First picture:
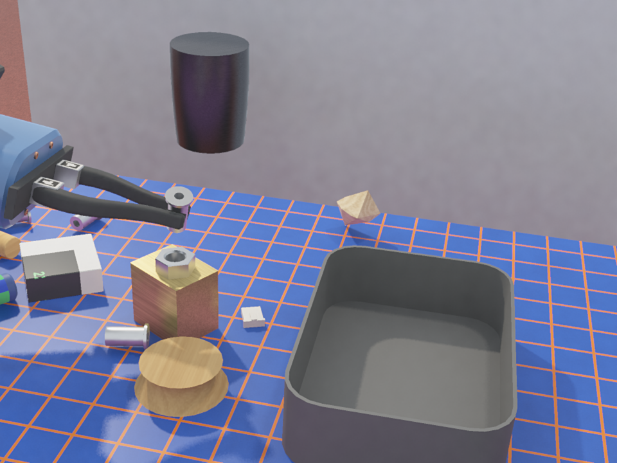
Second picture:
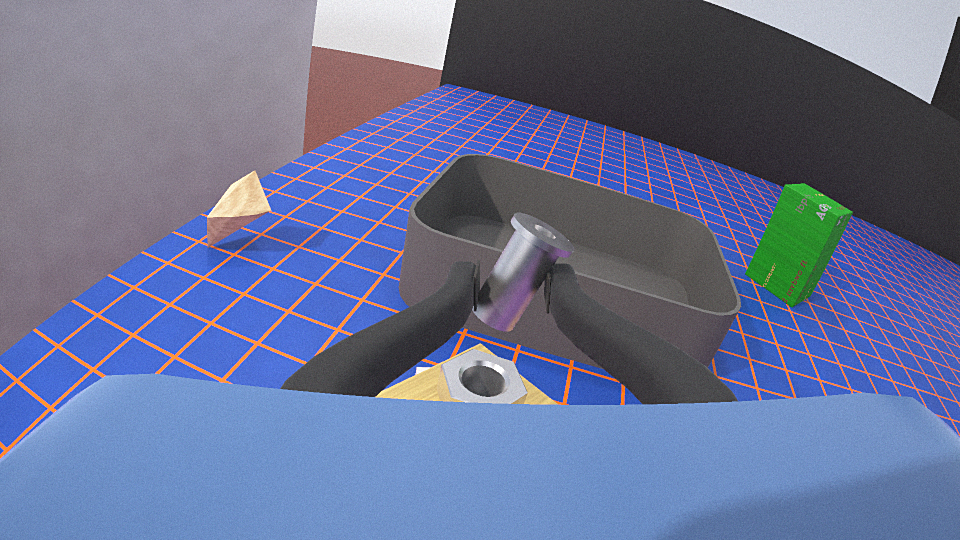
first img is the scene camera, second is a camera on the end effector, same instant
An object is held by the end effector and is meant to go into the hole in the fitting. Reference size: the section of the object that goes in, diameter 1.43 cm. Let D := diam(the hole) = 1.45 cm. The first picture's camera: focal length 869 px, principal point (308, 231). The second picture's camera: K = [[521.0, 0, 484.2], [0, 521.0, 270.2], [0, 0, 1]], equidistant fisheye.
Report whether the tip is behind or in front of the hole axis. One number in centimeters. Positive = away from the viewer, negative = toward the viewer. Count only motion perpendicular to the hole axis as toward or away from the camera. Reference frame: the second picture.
0.1
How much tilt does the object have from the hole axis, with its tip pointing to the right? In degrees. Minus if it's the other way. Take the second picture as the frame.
-15
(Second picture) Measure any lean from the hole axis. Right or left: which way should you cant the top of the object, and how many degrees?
Left, 15 degrees
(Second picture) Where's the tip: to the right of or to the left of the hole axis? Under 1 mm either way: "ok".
Left
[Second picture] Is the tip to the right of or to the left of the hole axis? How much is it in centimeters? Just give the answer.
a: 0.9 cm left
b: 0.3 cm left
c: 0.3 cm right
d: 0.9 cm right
b
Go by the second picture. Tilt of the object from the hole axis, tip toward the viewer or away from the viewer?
Toward
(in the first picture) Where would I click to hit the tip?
(176, 225)
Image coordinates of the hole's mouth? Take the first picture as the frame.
(175, 256)
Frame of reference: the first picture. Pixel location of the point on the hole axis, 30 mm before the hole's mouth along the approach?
(174, 220)
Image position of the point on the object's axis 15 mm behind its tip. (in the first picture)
(177, 211)
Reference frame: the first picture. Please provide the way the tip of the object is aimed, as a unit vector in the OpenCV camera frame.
[-0.17, 0.68, 0.71]
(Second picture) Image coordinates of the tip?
(492, 315)
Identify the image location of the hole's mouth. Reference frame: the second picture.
(484, 378)
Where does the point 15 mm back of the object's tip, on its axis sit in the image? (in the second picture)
(517, 275)
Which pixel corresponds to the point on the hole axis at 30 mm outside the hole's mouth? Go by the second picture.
(505, 303)
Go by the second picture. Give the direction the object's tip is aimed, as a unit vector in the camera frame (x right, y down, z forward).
[-0.47, 0.81, 0.36]
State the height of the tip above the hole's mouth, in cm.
2.4
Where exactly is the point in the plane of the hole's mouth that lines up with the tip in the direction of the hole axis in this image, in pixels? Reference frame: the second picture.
(477, 374)
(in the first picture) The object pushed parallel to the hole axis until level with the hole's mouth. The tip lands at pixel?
(177, 254)
